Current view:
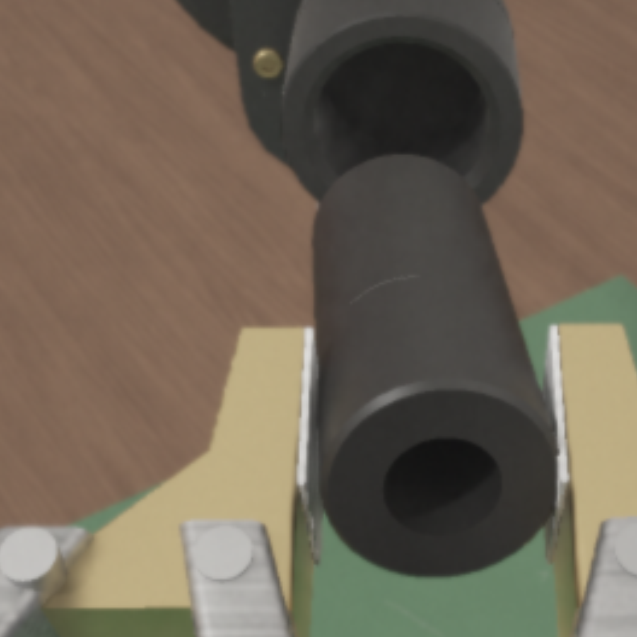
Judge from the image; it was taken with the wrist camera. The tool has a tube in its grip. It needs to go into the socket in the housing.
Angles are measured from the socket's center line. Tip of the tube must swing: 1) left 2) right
2

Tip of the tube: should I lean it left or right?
Right.

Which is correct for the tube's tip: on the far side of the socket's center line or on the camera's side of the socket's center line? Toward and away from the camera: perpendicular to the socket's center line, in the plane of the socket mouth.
far side

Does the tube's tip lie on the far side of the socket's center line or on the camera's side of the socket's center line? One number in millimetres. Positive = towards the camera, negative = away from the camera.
-1.1

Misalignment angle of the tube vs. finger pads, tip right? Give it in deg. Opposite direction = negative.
-5

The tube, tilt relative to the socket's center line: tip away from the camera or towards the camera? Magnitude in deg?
away, 9 degrees

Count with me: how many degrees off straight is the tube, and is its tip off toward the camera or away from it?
9 degrees, away from the camera.
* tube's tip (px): (399, 238)
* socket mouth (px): (401, 131)
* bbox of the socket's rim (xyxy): [313, 48, 488, 206]
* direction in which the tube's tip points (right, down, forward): [-0.08, -0.54, 0.84]
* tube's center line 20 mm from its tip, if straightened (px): (397, 345)
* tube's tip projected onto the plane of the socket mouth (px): (402, 138)
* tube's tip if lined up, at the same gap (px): (399, 230)
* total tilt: 10 degrees
